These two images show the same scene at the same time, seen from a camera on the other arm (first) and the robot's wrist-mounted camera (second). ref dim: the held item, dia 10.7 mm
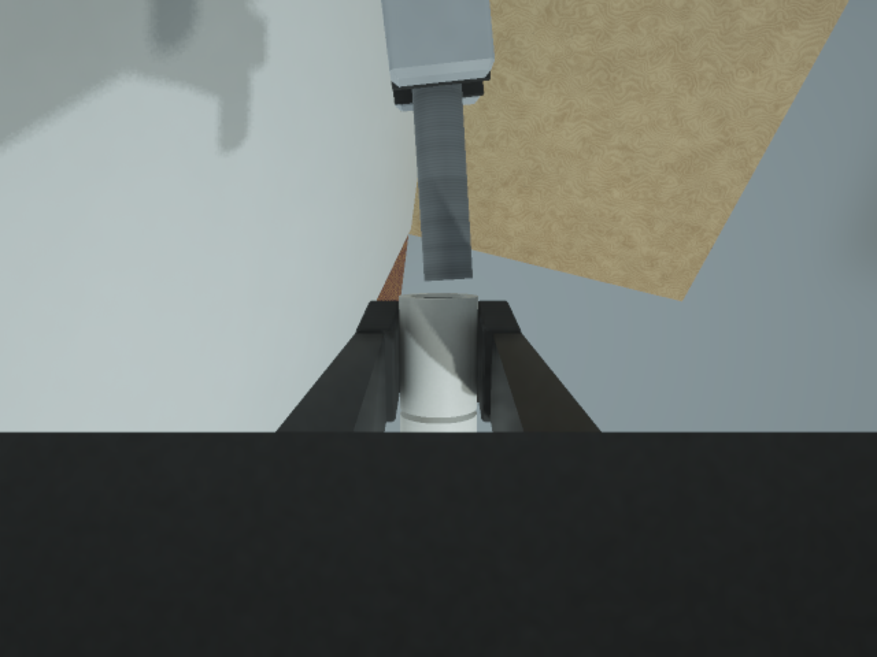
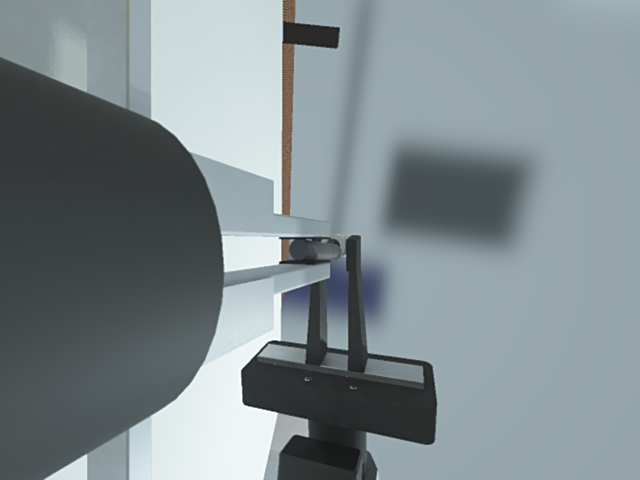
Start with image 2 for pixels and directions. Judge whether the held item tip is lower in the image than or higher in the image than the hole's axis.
Lower

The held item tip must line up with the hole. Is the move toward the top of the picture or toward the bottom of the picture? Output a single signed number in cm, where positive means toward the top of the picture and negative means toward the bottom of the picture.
0.37

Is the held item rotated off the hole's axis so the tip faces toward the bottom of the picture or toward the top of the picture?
Down

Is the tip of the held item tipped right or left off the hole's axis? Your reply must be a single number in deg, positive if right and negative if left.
3.5

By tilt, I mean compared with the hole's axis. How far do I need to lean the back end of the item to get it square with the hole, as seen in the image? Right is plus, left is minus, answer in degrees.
3.5°
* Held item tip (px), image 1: (448, 279)
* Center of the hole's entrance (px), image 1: (438, 295)
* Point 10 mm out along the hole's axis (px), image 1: (438, 251)
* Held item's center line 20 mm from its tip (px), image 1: (442, 187)
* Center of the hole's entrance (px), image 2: (332, 246)
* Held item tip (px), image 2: (334, 252)
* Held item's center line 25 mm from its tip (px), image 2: (321, 251)
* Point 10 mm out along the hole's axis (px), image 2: (328, 246)
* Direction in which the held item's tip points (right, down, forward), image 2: [0.34, 0.06, 0.94]
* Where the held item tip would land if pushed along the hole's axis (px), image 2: (335, 251)
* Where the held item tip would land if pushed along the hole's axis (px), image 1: (448, 297)

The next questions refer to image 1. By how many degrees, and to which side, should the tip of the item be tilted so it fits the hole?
3.6° to the left

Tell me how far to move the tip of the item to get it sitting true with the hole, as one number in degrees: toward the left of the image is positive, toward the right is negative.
3.6°
